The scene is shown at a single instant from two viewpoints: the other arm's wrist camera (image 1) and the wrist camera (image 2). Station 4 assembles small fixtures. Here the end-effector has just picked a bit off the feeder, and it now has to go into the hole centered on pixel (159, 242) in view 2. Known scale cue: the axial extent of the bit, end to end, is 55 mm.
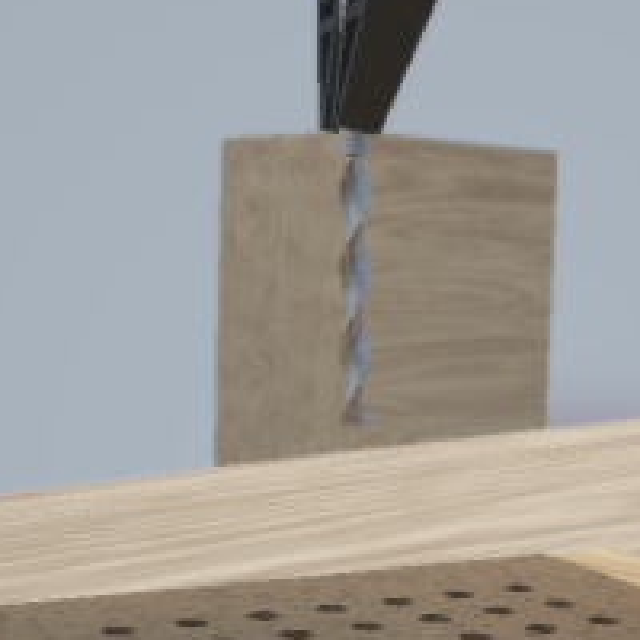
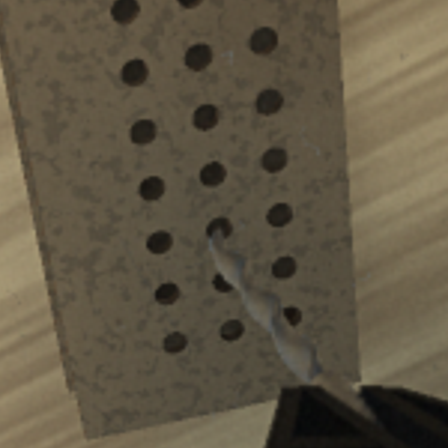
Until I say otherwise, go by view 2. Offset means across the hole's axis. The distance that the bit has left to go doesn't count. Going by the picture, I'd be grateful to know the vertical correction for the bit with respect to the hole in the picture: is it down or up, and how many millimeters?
Down, 10.3 mm
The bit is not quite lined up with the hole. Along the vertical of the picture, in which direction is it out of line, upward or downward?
Upward
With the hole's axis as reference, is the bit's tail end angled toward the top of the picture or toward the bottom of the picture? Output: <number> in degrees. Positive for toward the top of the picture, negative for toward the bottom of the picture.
-1
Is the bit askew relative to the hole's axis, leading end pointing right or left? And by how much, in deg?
0 degrees
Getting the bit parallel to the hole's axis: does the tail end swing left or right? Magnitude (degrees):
0 degrees
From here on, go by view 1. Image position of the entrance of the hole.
[263, 615]
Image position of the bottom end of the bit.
[353, 423]
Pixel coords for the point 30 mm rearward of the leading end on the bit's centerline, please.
[355, 159]
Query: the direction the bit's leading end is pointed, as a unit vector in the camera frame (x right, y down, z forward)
[-0.01, 0.98, 0.18]
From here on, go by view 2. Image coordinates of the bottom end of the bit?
[216, 242]
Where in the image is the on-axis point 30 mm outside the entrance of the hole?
[233, 348]
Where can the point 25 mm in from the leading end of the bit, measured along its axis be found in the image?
[302, 354]
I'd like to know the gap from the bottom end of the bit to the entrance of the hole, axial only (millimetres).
22.1 mm
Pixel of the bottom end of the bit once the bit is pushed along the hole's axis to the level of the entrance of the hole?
[163, 177]
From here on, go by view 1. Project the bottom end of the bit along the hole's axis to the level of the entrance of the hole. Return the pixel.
[349, 611]
